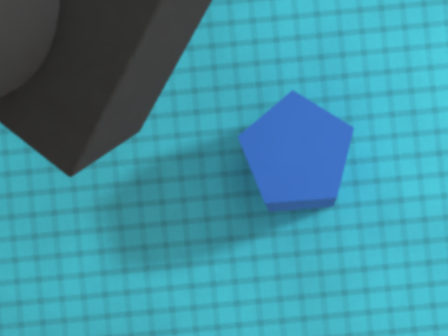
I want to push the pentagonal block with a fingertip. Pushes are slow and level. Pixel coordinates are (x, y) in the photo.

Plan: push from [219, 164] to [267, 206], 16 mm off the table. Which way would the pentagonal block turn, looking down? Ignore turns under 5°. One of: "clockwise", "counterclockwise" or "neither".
counterclockwise
